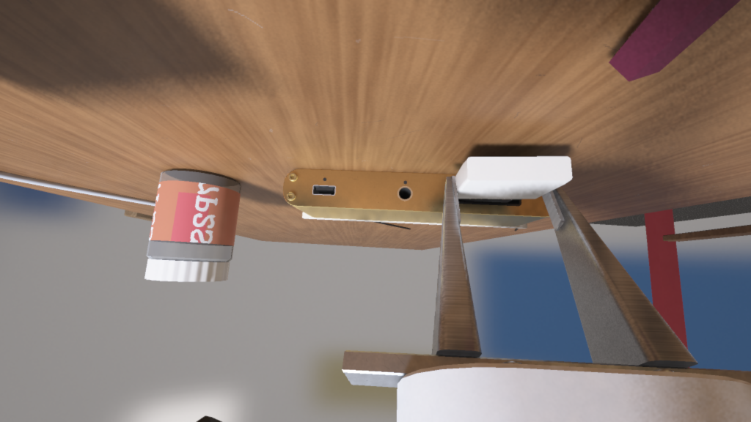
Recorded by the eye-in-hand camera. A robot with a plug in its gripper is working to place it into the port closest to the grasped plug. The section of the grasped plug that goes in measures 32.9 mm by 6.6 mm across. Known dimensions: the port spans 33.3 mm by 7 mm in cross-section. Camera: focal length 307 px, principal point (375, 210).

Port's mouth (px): (488, 196)
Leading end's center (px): (489, 193)
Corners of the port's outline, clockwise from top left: (457, 189), (519, 191), (519, 204), (457, 201)
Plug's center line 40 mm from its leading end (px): (517, 169)
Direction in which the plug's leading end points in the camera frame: [0.09, 0.17, 0.98]
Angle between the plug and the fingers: 60.7°
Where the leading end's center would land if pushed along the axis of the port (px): (482, 197)
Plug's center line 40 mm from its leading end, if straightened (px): (521, 169)
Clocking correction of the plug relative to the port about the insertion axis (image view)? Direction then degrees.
CW 1.6 deg
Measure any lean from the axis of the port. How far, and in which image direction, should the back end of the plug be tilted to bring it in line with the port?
2.1° to the right
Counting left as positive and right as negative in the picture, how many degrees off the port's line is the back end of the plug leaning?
2.1°
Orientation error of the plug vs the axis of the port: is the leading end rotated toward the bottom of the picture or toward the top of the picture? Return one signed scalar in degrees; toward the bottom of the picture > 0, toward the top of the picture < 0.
0.2
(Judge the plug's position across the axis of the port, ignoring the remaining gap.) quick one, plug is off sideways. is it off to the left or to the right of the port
to the left
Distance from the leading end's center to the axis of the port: 3 mm
